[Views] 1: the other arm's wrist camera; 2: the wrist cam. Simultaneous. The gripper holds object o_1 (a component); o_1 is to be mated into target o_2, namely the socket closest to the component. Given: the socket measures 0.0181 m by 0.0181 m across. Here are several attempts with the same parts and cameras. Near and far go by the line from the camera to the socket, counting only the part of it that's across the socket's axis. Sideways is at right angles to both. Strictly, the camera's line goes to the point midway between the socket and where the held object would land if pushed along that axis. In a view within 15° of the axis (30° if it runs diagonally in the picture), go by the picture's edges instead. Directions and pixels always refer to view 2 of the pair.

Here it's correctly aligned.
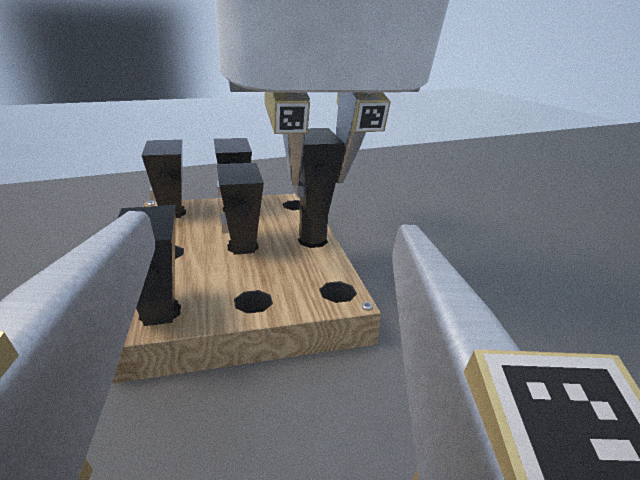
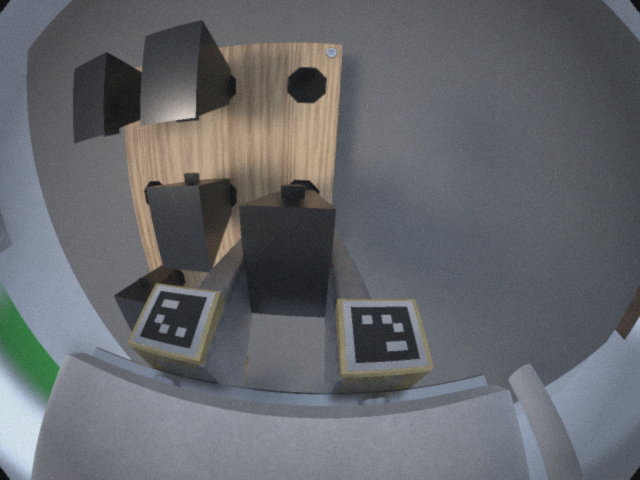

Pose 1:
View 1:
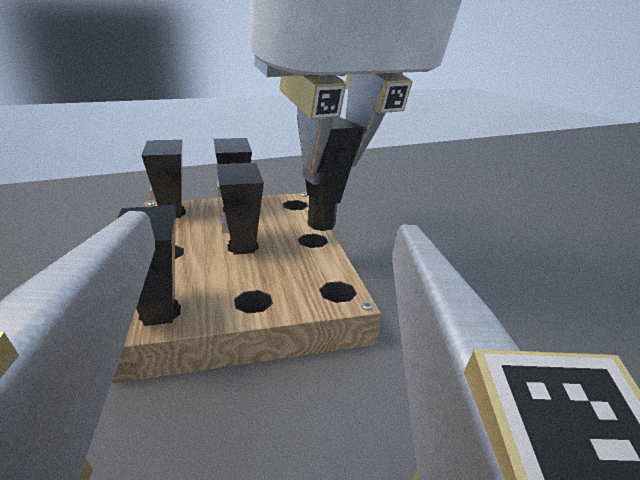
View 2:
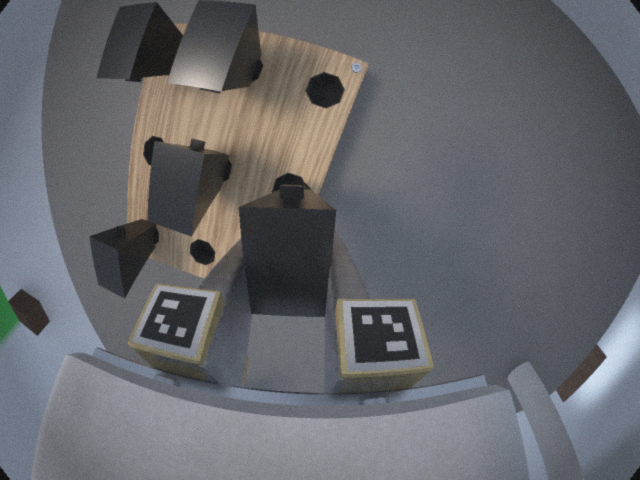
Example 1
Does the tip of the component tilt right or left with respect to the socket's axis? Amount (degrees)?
left, 1.6°
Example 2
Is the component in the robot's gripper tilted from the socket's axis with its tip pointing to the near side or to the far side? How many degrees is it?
near side, 0.1°
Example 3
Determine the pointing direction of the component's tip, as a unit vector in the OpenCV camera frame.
[-0.04, -0.45, 0.89]

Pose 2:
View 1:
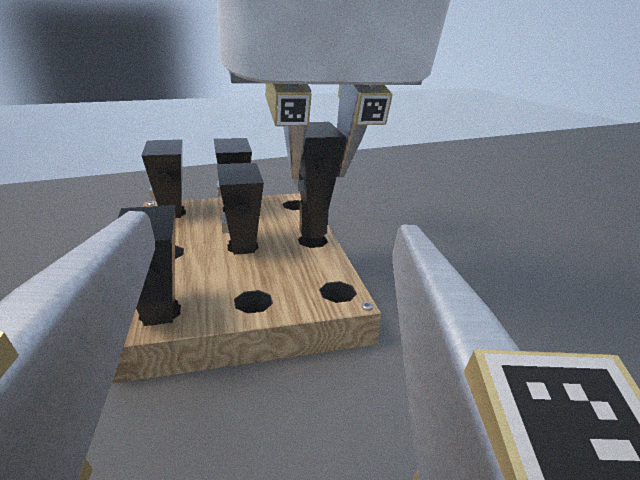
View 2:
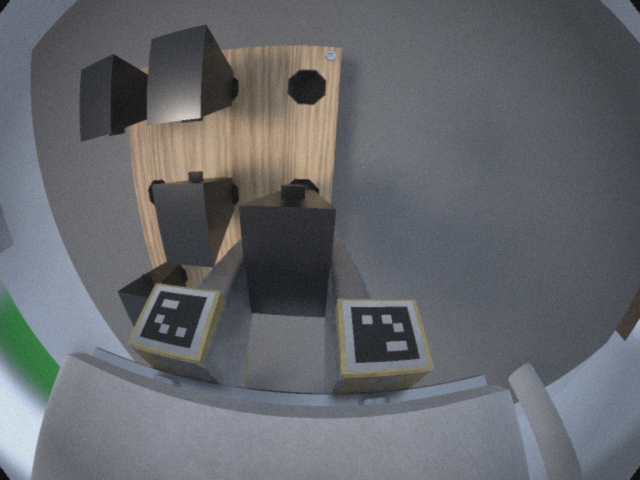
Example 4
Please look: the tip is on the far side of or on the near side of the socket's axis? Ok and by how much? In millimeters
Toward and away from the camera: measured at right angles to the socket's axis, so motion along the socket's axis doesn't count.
near side, 0.3 mm
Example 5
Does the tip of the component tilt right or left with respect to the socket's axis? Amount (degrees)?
left, 0.3°
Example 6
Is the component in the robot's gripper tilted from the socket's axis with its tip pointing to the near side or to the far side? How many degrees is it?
near side, 0.2°
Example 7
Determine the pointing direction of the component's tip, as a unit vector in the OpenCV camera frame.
[-0.01, -0.44, 0.90]

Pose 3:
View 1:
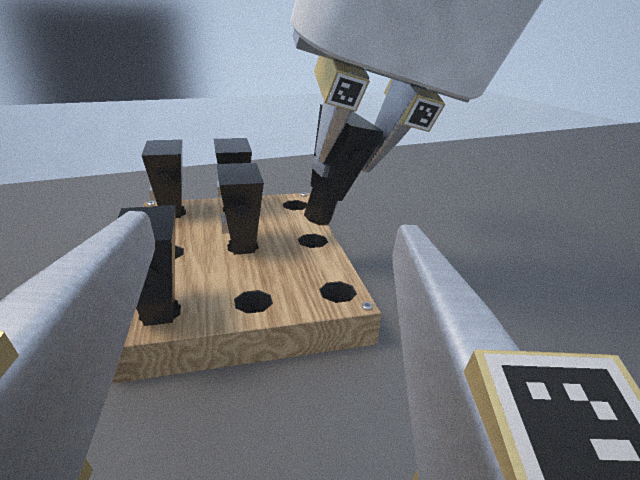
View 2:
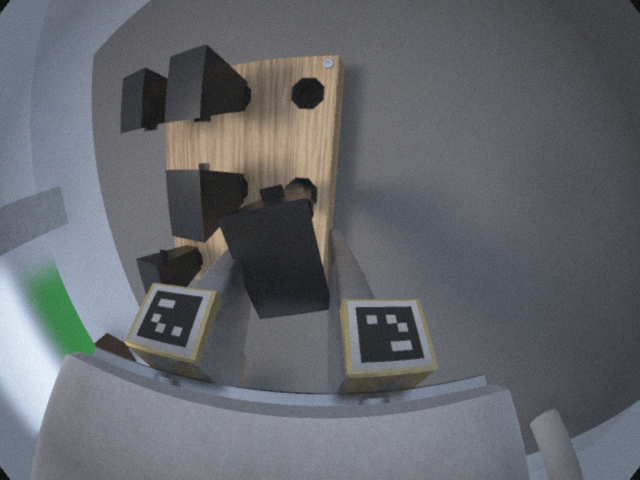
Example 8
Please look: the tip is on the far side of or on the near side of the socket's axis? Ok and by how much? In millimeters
near side, 2.4 mm
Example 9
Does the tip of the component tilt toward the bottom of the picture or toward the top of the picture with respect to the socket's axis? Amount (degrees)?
up, 11.6°
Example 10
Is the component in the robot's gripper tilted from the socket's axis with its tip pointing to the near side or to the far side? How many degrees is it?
far side, 10.0°
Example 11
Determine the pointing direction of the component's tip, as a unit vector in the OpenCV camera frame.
[-0.01, -0.44, 0.90]

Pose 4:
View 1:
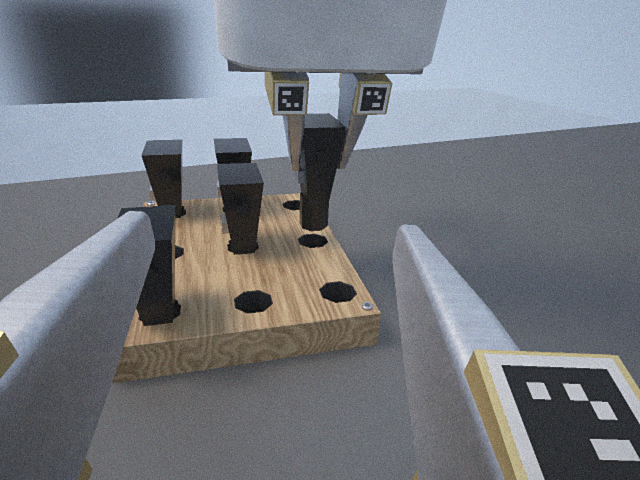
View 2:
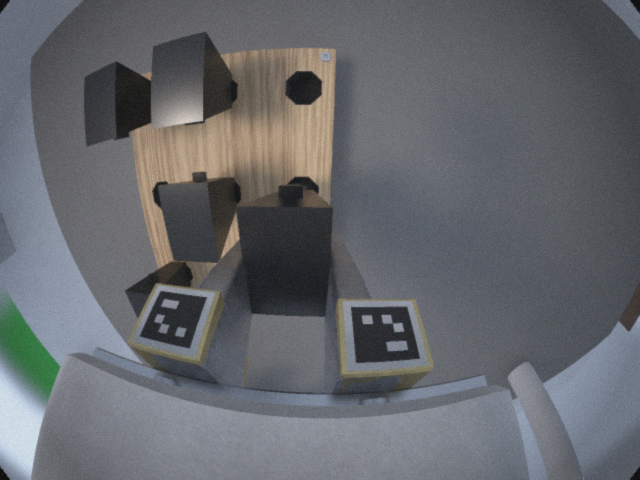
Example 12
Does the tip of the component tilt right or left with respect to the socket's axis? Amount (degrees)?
0.0°
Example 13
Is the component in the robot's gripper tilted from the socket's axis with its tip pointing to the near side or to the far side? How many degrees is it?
0.0°
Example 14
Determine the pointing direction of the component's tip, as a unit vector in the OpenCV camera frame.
[-0.01, -0.44, 0.90]

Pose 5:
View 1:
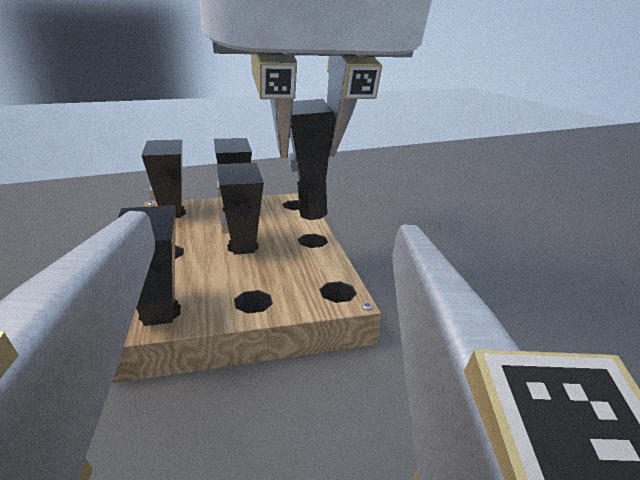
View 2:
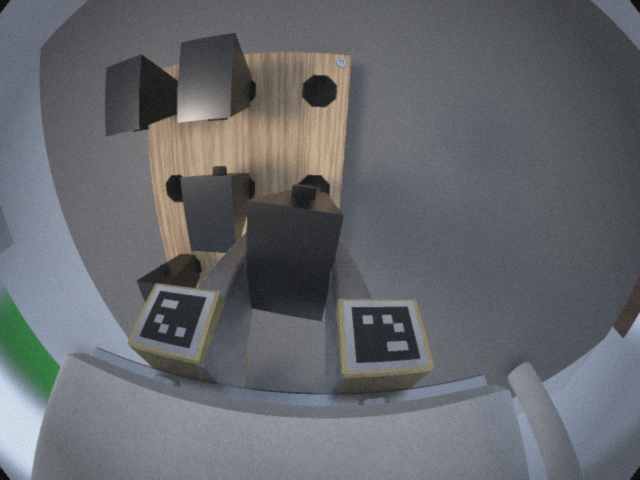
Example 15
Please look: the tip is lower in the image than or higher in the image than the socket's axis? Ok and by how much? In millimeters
higher, 0.2 mm
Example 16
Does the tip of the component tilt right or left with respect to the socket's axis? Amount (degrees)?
right, 5.0°
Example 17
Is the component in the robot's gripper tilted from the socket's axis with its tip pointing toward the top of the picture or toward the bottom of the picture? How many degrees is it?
down, 0.4°
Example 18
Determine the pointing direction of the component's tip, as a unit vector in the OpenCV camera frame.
[0.08, -0.43, 0.90]
